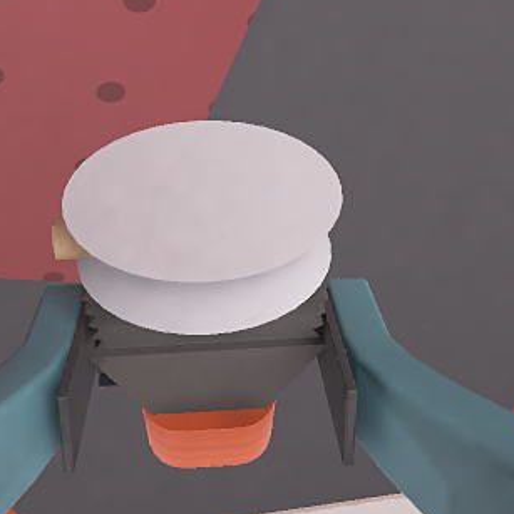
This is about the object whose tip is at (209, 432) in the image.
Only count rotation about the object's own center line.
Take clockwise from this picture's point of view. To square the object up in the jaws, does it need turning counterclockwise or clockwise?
clockwise
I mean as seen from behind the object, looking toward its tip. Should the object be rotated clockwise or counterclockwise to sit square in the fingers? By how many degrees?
clockwise, 2.3 degrees
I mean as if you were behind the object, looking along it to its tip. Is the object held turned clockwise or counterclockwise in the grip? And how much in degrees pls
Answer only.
counterclockwise, 2.3 degrees
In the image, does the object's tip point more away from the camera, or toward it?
away
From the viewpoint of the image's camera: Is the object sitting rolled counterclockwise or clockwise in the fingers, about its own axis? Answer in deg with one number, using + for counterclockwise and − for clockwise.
2.3
